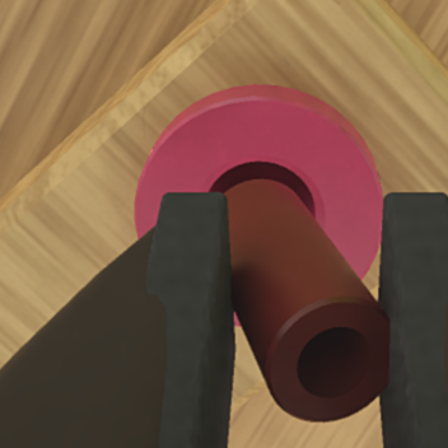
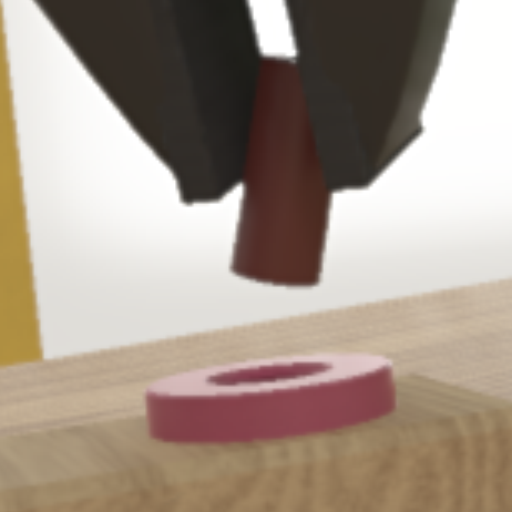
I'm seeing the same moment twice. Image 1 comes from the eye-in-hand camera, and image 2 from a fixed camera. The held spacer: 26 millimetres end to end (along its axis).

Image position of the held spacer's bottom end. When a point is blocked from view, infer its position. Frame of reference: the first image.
(256, 228)

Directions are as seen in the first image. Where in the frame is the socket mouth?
(259, 217)

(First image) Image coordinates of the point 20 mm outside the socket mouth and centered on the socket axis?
(249, 302)

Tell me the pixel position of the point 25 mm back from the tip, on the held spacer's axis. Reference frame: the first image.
(330, 355)

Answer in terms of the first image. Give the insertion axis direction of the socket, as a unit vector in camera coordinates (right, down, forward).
[0.00, -0.25, 0.97]

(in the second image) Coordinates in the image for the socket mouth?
(268, 373)

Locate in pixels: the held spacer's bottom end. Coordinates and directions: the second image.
(274, 275)

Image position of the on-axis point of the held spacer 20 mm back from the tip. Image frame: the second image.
(300, 111)

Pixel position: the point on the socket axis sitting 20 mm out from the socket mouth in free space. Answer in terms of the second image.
(250, 205)

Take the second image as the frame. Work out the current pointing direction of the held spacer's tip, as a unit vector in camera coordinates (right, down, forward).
[-0.16, 0.97, 0.17]

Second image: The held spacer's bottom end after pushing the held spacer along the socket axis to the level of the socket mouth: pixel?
(284, 368)

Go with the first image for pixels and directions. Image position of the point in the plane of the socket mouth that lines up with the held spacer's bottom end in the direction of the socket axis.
(261, 188)

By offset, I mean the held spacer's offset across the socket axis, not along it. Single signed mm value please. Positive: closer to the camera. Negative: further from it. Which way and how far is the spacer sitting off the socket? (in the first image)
3.7

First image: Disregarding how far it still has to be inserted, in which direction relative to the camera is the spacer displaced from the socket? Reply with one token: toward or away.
toward

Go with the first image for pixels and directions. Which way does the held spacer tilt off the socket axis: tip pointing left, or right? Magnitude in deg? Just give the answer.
Left, 16°

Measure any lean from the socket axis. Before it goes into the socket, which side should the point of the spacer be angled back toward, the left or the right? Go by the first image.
It should be angled back toward the right.

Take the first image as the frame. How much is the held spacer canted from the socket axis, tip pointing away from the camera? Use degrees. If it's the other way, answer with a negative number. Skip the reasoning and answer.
2

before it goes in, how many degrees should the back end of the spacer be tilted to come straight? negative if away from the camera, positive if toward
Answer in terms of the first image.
-2°
